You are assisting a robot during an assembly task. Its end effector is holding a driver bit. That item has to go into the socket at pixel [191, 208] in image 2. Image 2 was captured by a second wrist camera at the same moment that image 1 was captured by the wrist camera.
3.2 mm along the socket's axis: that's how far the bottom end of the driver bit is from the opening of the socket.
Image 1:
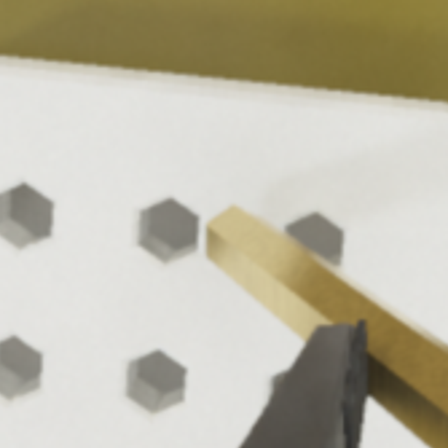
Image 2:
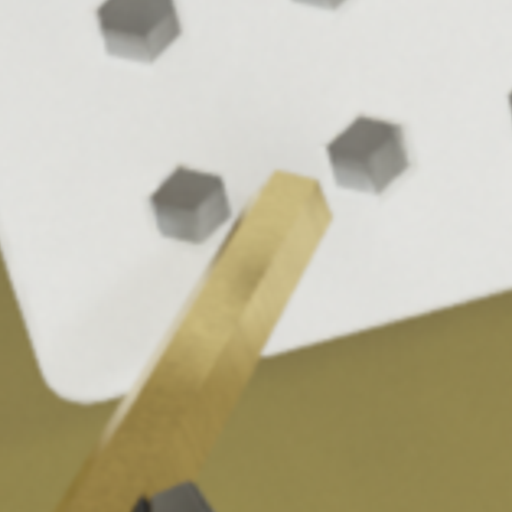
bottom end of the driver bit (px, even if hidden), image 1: [233, 236]
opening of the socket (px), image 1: [313, 246]
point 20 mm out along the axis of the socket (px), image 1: [300, 286]
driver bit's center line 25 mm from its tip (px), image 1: [313, 297]
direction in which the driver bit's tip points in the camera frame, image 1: [-0.40, -0.18, 0.90]
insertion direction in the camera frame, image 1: [-0.03, -0.14, 0.99]
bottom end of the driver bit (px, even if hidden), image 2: [292, 205]
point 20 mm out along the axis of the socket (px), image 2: [213, 310]
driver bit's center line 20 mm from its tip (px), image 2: [222, 326]
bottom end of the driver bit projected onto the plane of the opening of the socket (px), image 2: [287, 190]
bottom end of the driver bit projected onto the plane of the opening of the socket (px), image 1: [237, 231]
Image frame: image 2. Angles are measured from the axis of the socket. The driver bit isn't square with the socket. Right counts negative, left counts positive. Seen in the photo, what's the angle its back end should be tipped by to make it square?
-22°
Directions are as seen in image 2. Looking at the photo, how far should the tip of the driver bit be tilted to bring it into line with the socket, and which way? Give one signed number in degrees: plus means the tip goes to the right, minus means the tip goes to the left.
-22°
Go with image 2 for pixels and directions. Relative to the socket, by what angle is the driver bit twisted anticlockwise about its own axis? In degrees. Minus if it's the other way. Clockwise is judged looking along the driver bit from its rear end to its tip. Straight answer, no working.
+7
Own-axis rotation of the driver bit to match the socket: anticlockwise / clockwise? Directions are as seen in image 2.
clockwise
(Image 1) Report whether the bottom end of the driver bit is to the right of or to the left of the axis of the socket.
left
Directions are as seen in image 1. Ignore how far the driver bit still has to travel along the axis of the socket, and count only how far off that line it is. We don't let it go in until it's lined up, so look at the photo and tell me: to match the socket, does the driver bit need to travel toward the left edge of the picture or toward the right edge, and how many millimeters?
Toward the right edge, 7.7 mm
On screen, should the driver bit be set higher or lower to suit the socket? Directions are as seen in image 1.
lower
